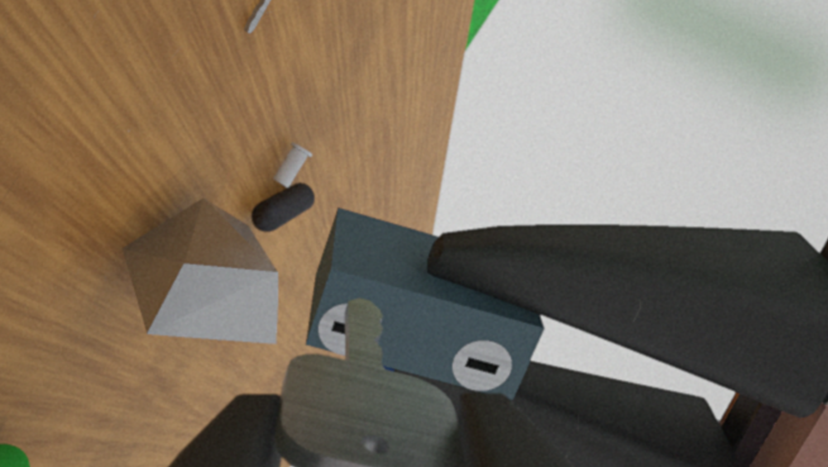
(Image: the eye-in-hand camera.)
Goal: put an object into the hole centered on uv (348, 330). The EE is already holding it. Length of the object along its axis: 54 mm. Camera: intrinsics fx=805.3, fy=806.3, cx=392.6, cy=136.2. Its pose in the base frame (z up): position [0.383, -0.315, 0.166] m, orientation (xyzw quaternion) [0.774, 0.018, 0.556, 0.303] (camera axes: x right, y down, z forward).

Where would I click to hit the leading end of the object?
(363, 304)
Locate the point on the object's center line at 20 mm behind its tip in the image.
(366, 353)
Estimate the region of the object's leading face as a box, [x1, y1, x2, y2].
[356, 297, 369, 311]
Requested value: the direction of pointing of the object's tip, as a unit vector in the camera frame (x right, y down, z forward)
[-0.06, -0.22, 0.97]
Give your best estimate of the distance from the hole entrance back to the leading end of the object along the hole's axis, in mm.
9.5
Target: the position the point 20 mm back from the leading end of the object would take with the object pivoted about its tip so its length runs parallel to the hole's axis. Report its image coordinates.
(361, 366)
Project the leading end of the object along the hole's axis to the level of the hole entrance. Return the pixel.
(363, 279)
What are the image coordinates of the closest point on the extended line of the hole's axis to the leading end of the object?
(347, 356)
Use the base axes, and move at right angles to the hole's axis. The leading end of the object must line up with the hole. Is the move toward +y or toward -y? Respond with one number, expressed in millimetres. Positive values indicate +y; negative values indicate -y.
-12.3
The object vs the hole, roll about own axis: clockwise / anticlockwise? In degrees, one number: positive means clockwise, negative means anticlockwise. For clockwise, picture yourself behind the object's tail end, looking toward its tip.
-0.6
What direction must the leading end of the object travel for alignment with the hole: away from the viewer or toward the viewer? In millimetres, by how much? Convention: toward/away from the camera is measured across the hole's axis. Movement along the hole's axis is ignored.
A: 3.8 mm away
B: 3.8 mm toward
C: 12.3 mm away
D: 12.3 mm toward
C
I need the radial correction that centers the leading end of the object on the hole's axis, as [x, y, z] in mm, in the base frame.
[-1.2, -12.3, 1.9]
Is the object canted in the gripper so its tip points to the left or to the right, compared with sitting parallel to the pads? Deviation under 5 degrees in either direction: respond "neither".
neither
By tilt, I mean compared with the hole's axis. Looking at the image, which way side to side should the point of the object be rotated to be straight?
Right
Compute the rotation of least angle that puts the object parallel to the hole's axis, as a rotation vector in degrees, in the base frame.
[3, 0, 7]
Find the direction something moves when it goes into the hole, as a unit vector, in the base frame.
[0.92, -0.15, -0.37]
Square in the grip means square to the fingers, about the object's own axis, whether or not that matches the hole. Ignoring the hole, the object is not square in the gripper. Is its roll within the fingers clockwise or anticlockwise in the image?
Clockwise
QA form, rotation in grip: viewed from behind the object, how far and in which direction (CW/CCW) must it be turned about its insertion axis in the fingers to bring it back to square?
16.6° CCW
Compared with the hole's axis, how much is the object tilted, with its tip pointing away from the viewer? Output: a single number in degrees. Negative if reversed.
+7.4
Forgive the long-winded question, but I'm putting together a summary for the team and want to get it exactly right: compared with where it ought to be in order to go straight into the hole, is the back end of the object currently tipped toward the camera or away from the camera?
Toward
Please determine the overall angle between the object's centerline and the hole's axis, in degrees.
7.7
